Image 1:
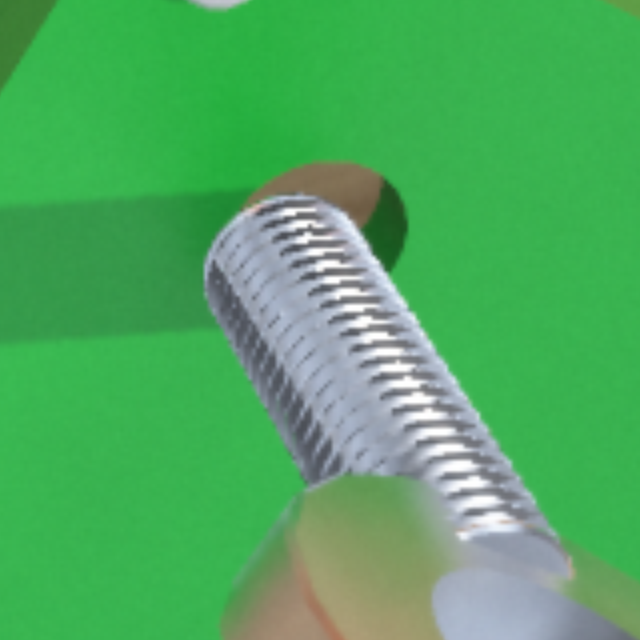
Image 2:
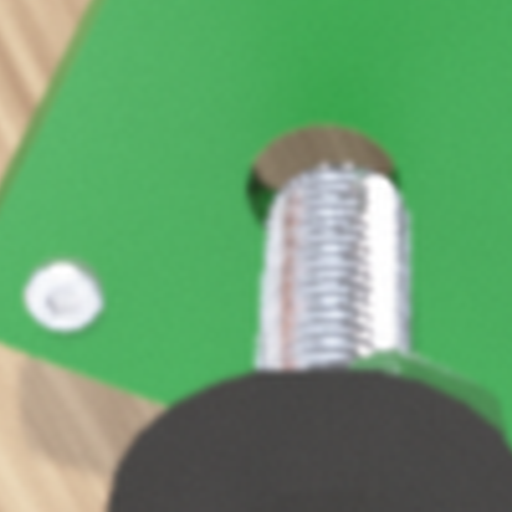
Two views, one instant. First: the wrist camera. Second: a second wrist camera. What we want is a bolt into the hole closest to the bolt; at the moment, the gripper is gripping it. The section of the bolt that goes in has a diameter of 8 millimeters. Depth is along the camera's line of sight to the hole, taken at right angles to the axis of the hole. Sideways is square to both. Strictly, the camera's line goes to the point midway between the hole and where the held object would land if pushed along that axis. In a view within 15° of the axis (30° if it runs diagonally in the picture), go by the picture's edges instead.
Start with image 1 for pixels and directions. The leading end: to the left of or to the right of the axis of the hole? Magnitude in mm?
left, 2.0 mm

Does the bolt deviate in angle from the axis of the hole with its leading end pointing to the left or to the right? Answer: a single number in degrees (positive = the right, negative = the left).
-4

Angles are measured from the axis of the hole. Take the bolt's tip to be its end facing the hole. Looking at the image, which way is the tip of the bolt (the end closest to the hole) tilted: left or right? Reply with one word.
left
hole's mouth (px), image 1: (316, 240)
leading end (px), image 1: (278, 260)
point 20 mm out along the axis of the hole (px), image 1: (427, 481)
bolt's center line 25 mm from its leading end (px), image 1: (456, 561)
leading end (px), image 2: (338, 220)
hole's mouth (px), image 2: (323, 189)
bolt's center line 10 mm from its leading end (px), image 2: (335, 316)
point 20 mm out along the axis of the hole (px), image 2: (325, 413)
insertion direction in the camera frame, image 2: [0.02, -0.50, 0.86]
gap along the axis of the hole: 0.4 mm
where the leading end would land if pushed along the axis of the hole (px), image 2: (338, 216)
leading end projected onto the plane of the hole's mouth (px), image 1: (276, 256)
